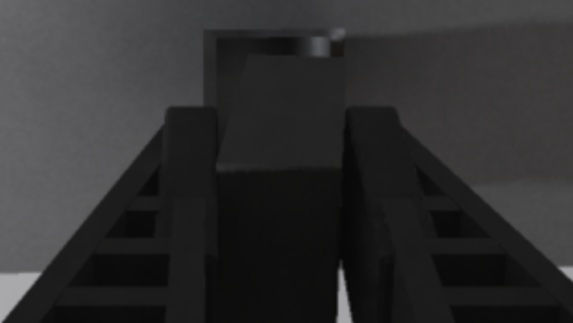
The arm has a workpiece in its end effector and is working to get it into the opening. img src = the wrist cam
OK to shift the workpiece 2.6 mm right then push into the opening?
Not yet. That move goes the wrong way. Tilt the workpiece's rear end 6 degrees right and 4 degrees away from the camera, pivoting on its tip. Move the workpiece 2.6 mm left. Then guide it straight in.
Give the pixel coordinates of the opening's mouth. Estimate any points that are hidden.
(273, 125)
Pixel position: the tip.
(295, 132)
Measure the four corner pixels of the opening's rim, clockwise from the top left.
(216, 41), (331, 40), (327, 204), (216, 205)
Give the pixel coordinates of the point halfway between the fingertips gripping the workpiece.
(279, 183)
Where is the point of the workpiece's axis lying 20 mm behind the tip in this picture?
(287, 193)
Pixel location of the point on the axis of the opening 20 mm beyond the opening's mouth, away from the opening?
(283, 193)
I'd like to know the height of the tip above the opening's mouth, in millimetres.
2.5
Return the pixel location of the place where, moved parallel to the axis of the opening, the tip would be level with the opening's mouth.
(294, 124)
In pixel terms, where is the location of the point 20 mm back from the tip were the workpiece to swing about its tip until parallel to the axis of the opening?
(309, 203)
